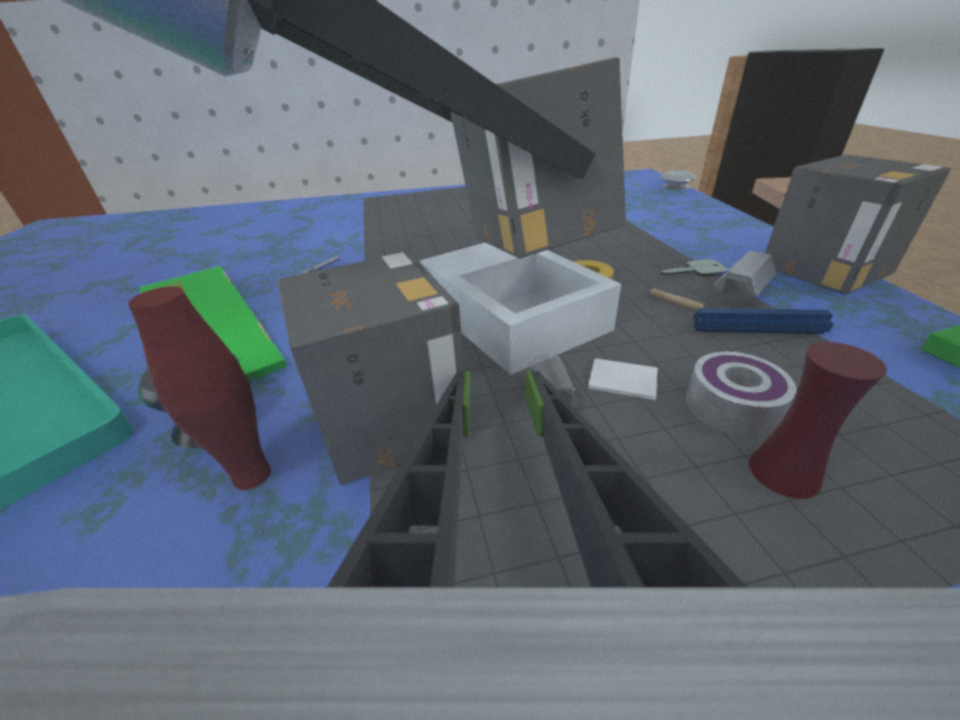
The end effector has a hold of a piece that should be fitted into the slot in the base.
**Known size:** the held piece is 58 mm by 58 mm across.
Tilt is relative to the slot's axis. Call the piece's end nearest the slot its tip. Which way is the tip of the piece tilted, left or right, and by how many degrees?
Right, 9 degrees

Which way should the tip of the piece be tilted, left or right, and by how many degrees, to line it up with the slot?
Left, 9 degrees

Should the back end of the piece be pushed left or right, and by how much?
Right, 9°

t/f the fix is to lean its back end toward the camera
true

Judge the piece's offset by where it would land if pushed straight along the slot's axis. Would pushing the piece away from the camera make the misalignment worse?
No

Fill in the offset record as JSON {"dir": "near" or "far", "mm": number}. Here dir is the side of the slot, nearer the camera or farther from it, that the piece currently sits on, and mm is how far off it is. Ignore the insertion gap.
{"dir": "near", "mm": 9.0}

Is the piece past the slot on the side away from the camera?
No

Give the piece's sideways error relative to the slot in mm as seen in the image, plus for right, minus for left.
+9.5 mm

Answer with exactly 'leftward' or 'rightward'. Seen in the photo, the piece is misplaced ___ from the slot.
rightward
